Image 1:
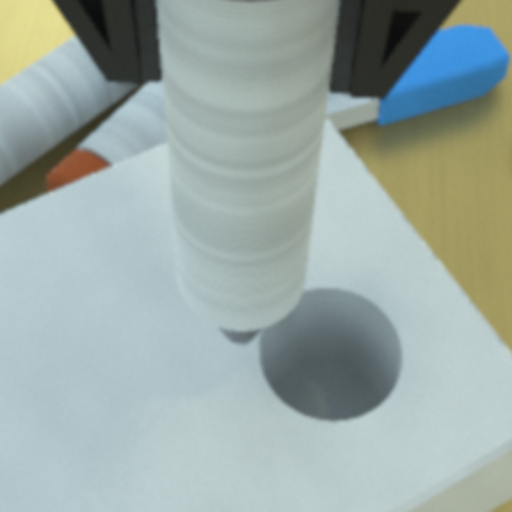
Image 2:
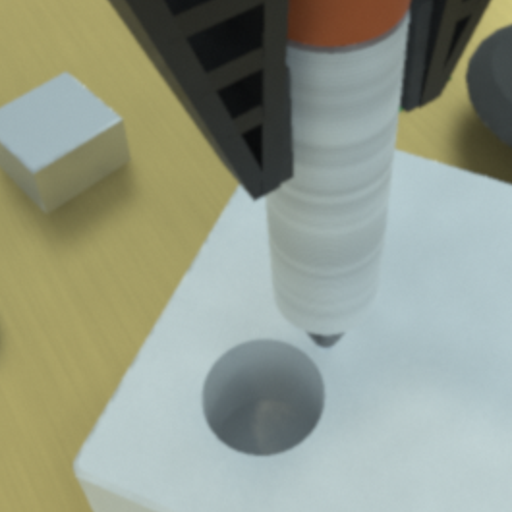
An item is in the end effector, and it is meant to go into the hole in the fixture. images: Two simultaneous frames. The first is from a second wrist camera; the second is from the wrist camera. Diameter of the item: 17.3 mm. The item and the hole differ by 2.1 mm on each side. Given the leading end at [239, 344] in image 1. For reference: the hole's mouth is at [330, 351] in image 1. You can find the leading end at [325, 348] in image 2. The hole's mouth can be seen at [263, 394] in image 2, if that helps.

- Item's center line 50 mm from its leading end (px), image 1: [244, 140]
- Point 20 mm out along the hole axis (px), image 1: [335, 283]
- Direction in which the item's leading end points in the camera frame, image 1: [0.00, 0.67, 0.75]
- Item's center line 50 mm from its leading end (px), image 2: [327, 174]
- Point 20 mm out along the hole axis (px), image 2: [261, 337]
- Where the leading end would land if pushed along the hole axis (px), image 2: [325, 352]
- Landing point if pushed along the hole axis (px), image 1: [240, 348]

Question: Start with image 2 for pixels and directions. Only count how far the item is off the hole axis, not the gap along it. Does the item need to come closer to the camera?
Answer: Yes.

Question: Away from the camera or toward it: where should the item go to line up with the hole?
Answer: Toward it

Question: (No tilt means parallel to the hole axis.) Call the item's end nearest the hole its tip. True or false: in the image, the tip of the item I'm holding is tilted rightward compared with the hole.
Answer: True

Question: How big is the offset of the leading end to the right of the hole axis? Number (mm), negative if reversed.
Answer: +10.7

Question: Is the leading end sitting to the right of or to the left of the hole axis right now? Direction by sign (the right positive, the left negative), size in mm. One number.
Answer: +10.7

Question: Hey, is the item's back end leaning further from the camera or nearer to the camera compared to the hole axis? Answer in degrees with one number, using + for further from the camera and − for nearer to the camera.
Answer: -1

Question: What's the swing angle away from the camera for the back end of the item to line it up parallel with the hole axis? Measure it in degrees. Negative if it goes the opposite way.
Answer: +1
